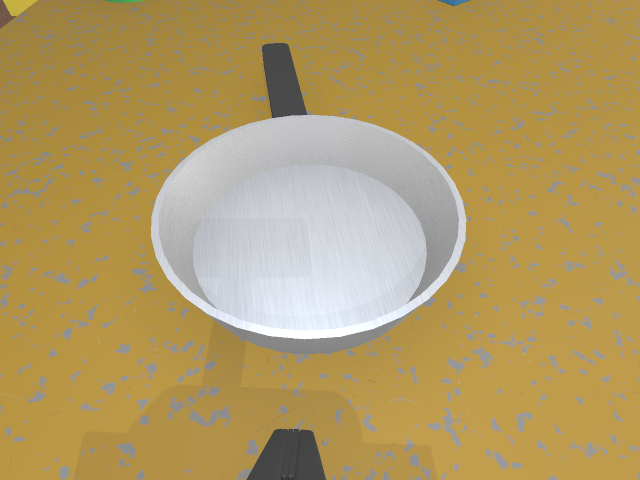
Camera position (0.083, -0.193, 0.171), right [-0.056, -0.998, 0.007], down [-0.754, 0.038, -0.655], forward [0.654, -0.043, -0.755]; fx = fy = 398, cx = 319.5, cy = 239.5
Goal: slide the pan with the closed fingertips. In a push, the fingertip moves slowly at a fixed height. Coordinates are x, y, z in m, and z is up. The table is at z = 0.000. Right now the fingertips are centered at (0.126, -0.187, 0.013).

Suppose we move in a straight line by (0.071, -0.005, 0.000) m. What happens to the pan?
It slides along with almost no turn.
